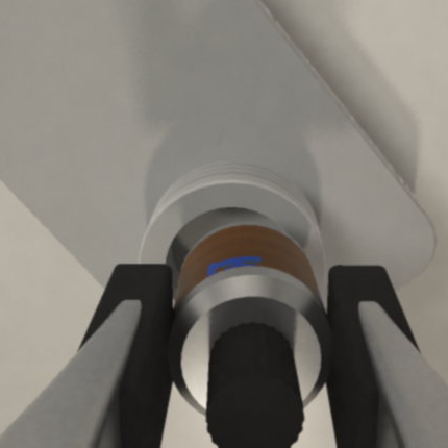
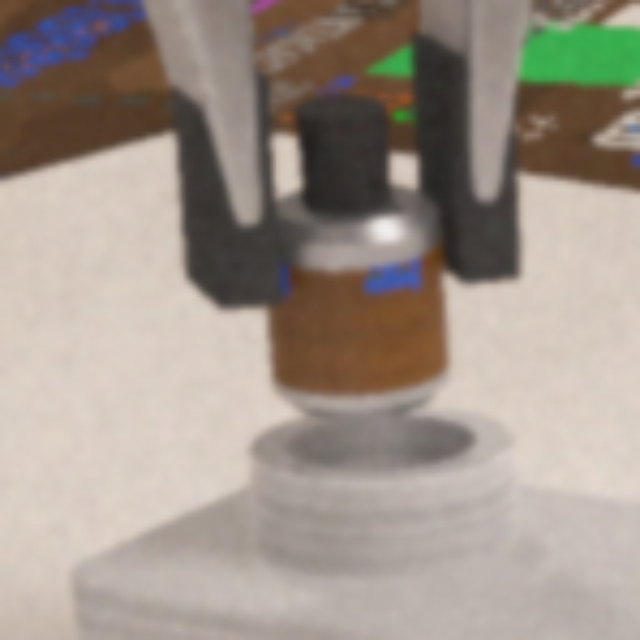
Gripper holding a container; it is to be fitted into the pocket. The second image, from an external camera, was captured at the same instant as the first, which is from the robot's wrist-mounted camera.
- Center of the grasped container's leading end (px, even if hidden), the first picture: (246, 280)
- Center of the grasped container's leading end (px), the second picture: (362, 395)
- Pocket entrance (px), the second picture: (381, 442)
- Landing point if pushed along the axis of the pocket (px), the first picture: (246, 263)

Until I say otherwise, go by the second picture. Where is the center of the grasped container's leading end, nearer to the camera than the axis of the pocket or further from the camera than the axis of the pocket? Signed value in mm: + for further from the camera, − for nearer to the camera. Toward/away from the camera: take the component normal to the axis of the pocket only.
-2
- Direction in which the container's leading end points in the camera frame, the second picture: [0.03, 0.92, 0.38]
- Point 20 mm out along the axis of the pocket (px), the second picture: (373, 286)
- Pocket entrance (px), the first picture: (232, 270)
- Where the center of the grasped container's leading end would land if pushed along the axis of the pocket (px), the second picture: (365, 447)

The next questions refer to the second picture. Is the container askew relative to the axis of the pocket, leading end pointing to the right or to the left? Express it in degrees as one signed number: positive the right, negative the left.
1
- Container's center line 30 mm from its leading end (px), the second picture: (344, 161)
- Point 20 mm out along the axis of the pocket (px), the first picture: (228, 331)
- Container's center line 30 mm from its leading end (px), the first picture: (253, 384)

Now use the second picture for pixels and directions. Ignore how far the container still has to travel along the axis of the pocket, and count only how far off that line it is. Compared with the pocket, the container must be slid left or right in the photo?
Right

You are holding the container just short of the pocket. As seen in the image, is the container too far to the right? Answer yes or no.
No

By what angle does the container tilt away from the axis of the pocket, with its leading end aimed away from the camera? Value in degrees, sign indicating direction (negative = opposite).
3

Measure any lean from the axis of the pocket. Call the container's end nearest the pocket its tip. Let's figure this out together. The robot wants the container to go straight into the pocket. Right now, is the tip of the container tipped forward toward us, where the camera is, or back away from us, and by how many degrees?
Back away from us, 3 degrees.
